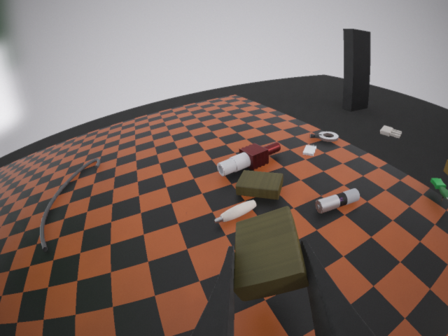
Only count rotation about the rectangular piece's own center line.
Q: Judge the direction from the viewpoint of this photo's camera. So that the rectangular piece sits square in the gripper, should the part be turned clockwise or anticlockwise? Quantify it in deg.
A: clockwise, 18°
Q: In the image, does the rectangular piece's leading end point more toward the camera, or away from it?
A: away
